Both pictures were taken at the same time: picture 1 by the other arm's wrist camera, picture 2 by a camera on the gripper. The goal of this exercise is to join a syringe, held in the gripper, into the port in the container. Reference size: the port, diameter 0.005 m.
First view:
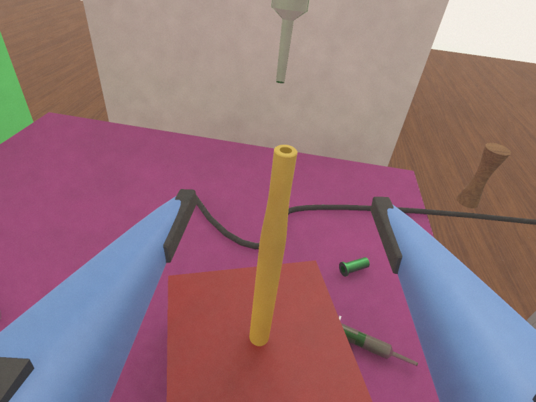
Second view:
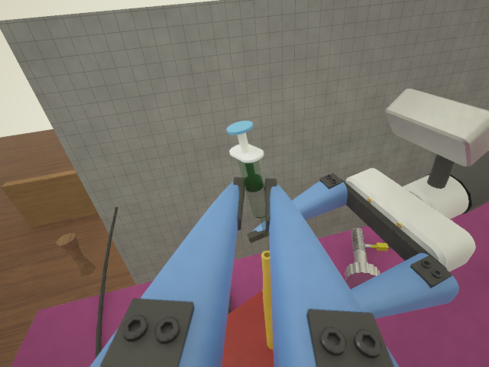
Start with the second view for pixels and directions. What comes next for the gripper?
Swing the syringe's top 7 degrees right and 2 degrees farther from the camera, pivoting on its leading end. Shift the syringe 1 mm left and 5 mm farther from the camera. Then guide it straight in.
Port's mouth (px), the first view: x=285, y=150
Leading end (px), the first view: x=280, y=82
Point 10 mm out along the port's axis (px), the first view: x=289, y=127
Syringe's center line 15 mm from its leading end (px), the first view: x=286, y=35
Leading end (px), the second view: x=266, y=235
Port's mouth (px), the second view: x=267, y=254
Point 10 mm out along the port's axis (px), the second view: x=266, y=245
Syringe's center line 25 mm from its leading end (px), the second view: x=260, y=209
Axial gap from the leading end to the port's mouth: 26 mm
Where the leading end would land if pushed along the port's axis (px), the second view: x=268, y=260
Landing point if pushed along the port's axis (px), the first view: x=272, y=146

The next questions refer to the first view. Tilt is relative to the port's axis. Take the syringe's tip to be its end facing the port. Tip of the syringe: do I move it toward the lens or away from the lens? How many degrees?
Away from the lens, 8°

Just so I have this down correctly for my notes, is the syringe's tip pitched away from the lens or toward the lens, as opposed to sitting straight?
Toward

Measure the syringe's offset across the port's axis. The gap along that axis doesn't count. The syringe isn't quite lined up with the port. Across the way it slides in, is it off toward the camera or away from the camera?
away

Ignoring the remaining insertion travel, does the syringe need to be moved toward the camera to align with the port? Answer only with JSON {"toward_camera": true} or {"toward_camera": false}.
{"toward_camera": true}
